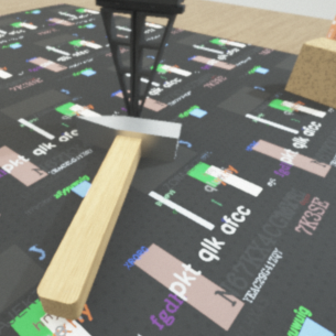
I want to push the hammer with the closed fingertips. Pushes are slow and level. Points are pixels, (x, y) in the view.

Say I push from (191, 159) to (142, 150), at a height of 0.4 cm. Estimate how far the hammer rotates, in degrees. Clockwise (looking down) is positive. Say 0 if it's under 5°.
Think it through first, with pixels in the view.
In the view, it goes mostly left.
The center of mass is at (133, 142). Projected to the push's height, it's at (132, 150).
The push's line passes through the center of mass.
Pushing left, through the center of mass, slides it with almost no turn.
Answer: 0
